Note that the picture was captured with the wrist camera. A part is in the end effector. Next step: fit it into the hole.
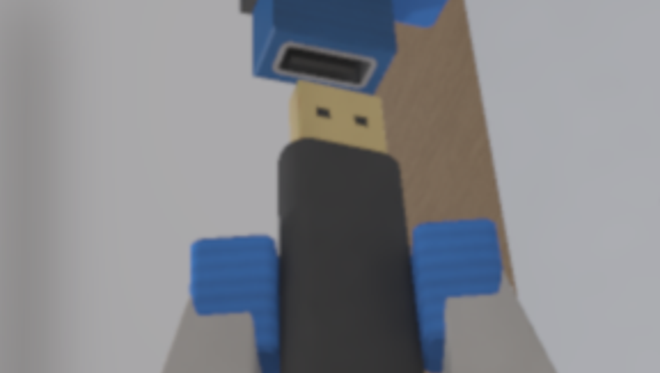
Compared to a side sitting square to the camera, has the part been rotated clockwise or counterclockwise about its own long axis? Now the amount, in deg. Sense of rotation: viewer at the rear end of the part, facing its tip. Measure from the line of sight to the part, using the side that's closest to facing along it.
22 deg clockwise
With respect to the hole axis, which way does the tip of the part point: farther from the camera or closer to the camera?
Farther
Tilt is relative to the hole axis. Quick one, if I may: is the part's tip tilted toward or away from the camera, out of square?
Away
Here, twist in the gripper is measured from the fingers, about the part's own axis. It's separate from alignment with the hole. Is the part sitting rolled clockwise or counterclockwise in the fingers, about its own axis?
Clockwise
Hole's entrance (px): x=324, y=65
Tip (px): x=334, y=99
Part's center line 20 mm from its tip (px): x=342, y=210
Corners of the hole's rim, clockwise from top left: x=287, y=45, x=372, y=61, x=360, y=85, x=276, y=69
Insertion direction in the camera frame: [-0.07, -0.75, 0.66]
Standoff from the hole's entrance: 7 mm
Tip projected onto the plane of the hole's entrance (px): x=332, y=60
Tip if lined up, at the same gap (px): x=326, y=104
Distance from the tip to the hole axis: 2 mm
